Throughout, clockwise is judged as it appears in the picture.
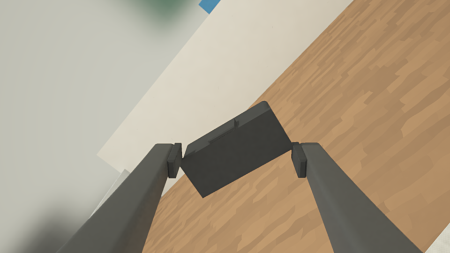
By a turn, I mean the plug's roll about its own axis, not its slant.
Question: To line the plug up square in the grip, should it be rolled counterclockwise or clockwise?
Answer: clockwise
